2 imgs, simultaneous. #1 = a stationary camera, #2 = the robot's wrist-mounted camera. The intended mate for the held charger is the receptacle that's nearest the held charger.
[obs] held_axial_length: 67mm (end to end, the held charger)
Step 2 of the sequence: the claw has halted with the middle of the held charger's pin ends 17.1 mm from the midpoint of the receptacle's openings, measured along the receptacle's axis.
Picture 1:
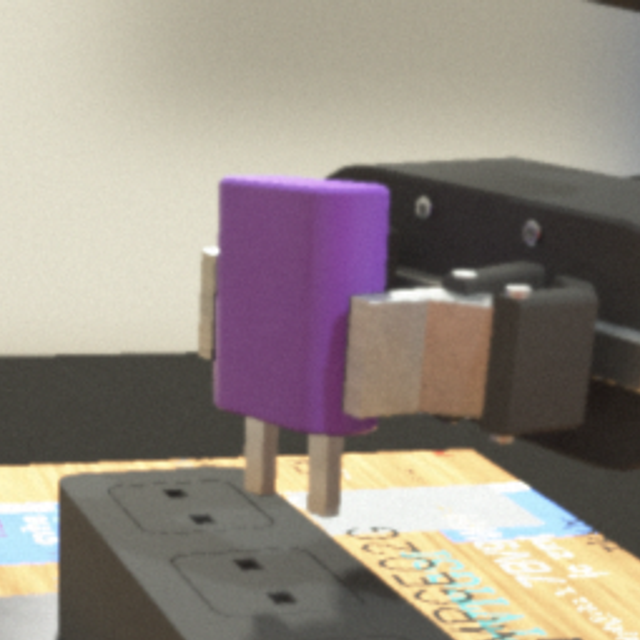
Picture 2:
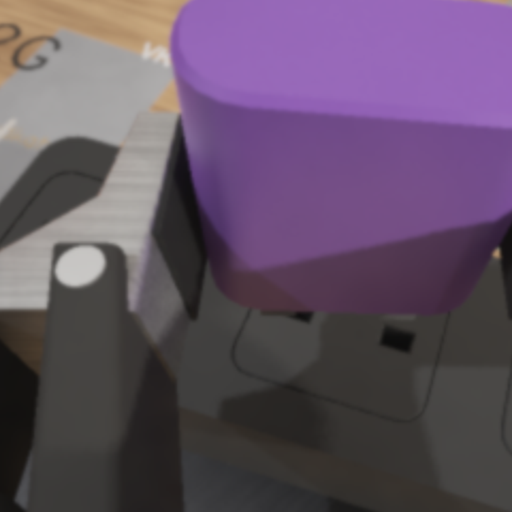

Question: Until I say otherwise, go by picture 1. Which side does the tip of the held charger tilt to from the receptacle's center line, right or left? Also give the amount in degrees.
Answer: Right, 1°

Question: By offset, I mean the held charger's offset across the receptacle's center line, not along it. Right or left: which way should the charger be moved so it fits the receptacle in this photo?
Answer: left

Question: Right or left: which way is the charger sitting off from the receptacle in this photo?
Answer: right

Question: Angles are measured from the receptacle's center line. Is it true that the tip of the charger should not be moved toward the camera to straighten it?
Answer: Yes

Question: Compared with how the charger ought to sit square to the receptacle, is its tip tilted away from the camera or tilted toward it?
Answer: Toward it

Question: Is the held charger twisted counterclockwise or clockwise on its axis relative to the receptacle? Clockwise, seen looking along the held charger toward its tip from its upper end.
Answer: Counterclockwise
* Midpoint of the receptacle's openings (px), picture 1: (264, 580)
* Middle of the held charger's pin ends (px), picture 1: (290, 504)
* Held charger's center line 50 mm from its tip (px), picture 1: (298, 265)
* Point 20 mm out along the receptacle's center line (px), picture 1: (268, 491)
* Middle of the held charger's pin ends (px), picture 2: (338, 308)
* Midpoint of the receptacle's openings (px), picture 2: (346, 323)
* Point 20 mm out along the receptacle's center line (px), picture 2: (351, 280)
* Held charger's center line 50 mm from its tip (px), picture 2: (368, 142)
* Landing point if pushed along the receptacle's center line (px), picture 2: (336, 343)
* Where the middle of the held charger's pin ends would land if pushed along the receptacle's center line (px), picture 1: (287, 580)

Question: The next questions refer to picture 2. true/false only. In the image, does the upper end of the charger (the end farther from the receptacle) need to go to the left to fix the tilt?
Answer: true

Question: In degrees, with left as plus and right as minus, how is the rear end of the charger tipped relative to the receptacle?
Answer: -3°

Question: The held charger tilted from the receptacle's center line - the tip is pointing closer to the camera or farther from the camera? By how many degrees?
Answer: Farther, 1°
